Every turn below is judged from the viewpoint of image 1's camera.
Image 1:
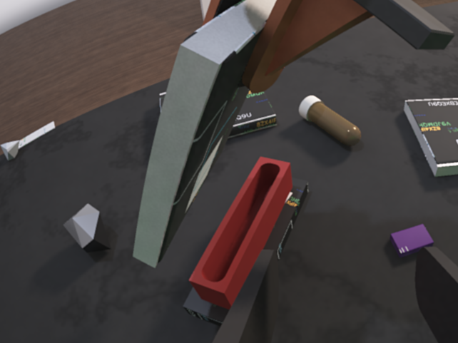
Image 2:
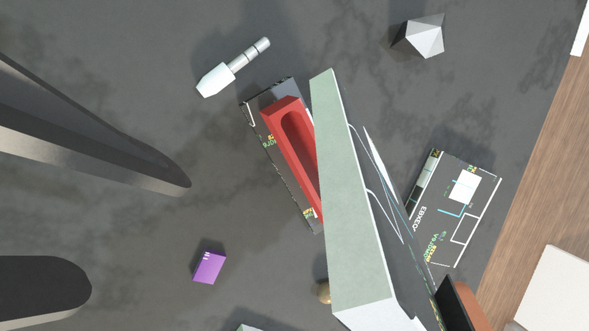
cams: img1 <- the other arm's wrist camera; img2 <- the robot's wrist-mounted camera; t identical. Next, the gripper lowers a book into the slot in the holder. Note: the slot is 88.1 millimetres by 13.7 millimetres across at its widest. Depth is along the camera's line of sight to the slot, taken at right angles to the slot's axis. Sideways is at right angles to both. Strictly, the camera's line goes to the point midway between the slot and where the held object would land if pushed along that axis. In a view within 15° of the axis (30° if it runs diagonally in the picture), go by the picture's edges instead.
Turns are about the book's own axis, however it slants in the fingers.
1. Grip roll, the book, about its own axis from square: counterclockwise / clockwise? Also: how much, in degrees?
counterclockwise, 31.0°
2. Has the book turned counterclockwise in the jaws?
yes
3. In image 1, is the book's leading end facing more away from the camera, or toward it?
away
